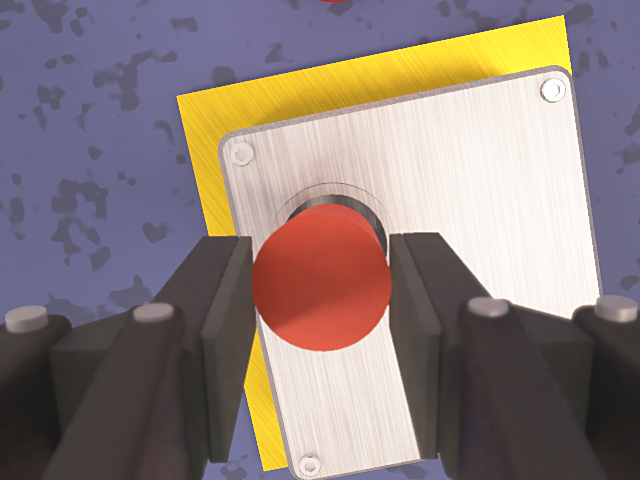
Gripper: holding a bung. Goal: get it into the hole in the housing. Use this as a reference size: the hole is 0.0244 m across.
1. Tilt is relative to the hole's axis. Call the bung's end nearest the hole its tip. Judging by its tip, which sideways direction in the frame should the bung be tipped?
Left
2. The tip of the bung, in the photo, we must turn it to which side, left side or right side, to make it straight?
left
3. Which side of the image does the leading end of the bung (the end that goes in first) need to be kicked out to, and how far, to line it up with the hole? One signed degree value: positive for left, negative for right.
4°
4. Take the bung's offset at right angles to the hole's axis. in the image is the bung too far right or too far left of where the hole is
too far left
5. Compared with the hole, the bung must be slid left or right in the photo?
Right
